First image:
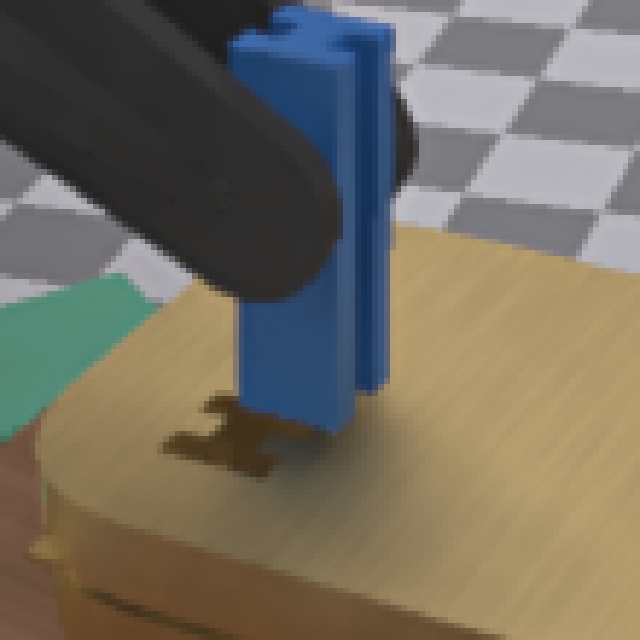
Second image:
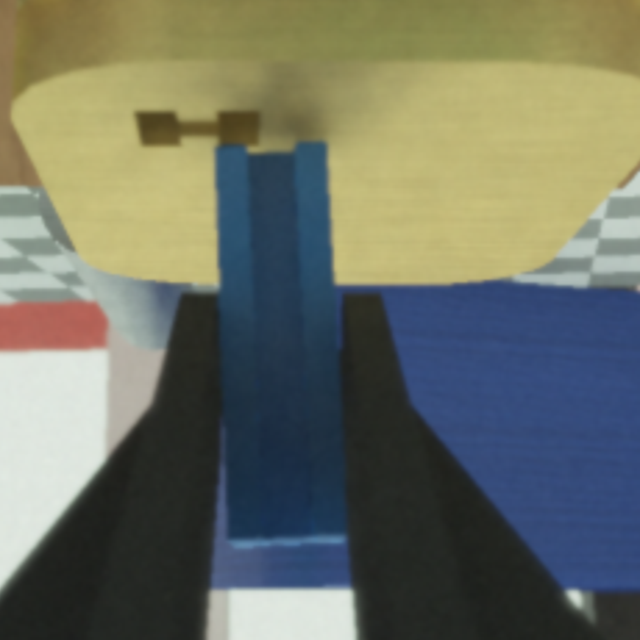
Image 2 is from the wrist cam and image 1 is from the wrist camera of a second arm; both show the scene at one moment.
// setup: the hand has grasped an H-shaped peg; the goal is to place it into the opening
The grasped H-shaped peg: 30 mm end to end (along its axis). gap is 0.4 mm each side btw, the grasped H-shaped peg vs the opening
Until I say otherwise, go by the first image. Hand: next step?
Tilt the H-shaped peg's tail end 2 degrees to the left, pivoting on its leading end. Move the H-shaped peg 5.8 mm to the left and 3.1 mm nearer to the camera. Then push it straight in.

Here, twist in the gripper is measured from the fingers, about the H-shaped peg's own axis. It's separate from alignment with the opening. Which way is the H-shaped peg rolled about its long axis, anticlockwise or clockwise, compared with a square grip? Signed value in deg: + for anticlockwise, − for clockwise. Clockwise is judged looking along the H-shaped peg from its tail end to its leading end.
0
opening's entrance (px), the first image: (241, 434)
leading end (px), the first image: (314, 395)
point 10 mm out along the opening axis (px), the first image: (234, 322)
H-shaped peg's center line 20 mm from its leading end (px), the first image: (313, 162)
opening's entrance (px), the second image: (198, 129)
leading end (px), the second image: (270, 156)
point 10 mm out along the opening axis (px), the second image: (196, 254)
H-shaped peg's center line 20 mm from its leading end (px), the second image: (281, 407)
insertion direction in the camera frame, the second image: [0.00, -0.97, 0.25]
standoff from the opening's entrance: 1.2 mm
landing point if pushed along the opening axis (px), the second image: (270, 141)
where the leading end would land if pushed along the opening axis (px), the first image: (314, 408)
